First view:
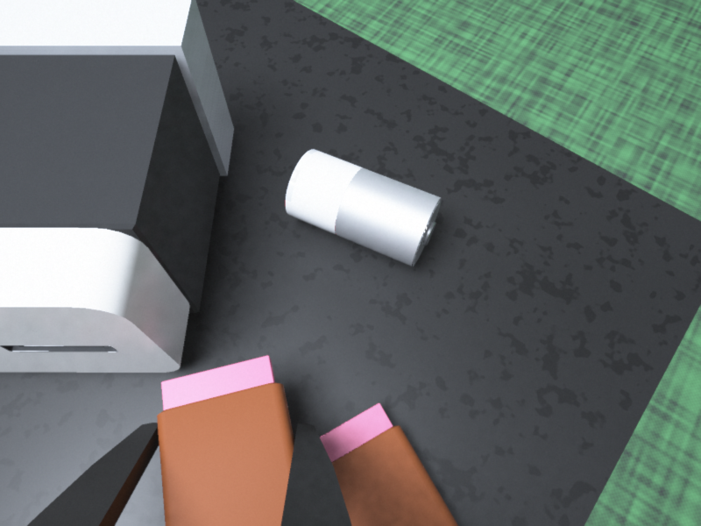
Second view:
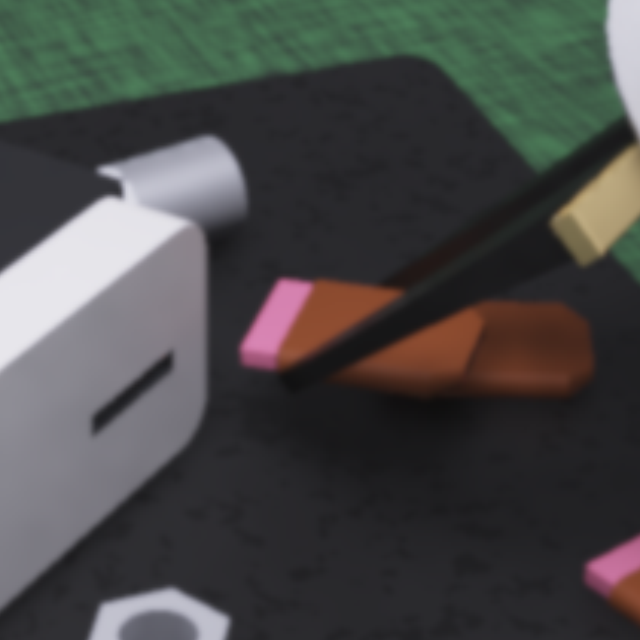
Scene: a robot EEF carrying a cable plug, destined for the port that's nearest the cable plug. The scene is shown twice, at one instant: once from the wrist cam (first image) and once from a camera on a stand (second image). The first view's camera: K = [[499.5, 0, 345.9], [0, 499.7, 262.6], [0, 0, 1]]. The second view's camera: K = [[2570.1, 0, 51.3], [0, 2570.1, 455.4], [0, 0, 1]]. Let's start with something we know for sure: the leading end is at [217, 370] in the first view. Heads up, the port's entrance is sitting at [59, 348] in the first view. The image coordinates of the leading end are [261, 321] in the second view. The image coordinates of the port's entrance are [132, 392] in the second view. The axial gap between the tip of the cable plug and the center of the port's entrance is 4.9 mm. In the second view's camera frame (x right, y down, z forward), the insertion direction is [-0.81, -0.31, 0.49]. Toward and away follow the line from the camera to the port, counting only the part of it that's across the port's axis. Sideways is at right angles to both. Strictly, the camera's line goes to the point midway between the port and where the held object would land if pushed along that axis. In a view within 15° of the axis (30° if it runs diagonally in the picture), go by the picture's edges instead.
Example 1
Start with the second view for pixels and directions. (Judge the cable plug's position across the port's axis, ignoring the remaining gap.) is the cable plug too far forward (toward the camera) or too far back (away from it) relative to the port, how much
too far back, 37.4 mm
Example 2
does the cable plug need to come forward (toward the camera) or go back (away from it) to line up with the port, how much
forward, 37.4 mm
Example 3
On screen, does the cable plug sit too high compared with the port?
Yes
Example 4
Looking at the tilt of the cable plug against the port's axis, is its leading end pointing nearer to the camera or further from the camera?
Nearer
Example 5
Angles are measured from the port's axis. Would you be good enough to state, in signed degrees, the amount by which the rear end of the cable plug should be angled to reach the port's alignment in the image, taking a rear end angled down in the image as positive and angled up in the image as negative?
+10°
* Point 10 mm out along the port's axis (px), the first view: [49, 384]
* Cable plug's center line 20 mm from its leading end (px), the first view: [227, 441]
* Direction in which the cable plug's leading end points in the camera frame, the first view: [-0.25, -0.85, 0.46]
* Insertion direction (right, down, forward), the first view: [0.01, -0.89, 0.46]
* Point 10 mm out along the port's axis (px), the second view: [171, 406]
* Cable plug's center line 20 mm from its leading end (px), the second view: [347, 333]
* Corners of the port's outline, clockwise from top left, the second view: [91, 417], [172, 349], [172, 368], [92, 436]
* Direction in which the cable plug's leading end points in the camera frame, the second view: [-0.93, -0.16, 0.32]
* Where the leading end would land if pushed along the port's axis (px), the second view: [242, 315]
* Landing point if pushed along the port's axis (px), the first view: [219, 353]
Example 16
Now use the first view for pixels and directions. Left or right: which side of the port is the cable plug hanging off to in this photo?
right
